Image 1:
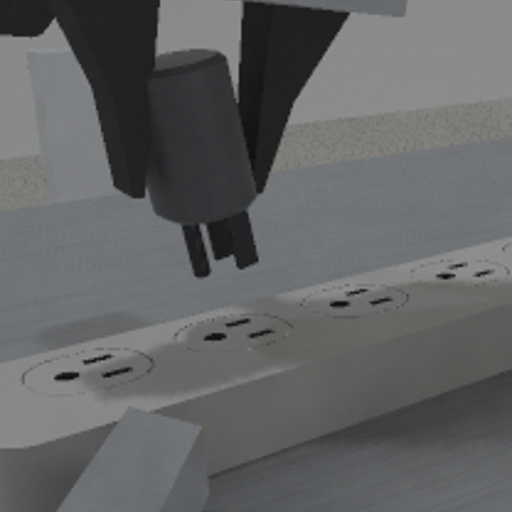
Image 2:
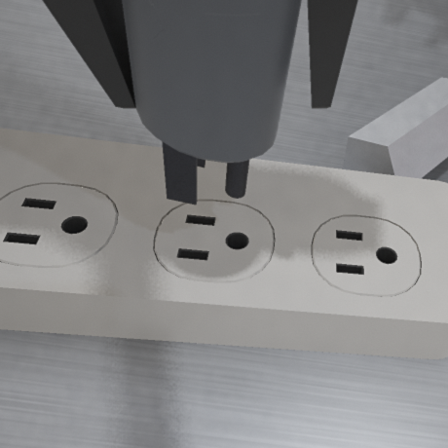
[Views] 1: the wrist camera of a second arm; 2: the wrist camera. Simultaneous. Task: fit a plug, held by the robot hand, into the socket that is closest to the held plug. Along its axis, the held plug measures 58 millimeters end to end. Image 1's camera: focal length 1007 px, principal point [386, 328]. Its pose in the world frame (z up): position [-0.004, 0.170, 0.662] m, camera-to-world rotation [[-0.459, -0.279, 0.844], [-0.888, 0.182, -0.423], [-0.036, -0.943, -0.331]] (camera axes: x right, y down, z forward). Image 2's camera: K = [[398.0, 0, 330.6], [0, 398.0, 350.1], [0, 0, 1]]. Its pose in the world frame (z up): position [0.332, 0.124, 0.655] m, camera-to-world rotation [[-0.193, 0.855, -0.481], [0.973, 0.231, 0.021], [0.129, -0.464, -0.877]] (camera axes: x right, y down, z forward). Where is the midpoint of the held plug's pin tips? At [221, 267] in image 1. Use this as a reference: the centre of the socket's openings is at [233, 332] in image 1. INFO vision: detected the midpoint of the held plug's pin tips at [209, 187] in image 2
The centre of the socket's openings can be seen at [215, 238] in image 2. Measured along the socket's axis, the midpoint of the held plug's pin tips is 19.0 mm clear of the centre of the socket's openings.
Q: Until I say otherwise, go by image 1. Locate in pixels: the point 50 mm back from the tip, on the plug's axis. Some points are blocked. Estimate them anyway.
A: [177, 90]

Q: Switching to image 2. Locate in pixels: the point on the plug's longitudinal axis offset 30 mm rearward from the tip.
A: [214, 47]

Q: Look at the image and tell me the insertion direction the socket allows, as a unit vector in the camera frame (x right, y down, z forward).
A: [-0.13, 0.46, 0.88]

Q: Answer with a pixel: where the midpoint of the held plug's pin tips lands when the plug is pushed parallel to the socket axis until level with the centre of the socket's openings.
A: [219, 243]

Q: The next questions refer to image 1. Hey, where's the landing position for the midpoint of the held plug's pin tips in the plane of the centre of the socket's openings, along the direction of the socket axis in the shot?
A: [227, 331]

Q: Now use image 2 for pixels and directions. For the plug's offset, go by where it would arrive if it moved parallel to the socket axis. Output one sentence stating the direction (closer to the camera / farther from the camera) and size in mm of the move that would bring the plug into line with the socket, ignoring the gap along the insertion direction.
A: Move it 2 mm farther from the camera.

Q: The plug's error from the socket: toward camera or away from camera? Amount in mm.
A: Toward camera, 2 mm.

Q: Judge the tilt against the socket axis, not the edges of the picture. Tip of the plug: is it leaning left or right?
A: Left.

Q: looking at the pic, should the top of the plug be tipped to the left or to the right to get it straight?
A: left

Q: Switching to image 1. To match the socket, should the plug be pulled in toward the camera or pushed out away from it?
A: Pulled in

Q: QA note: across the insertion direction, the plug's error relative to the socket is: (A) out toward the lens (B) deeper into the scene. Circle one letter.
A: B
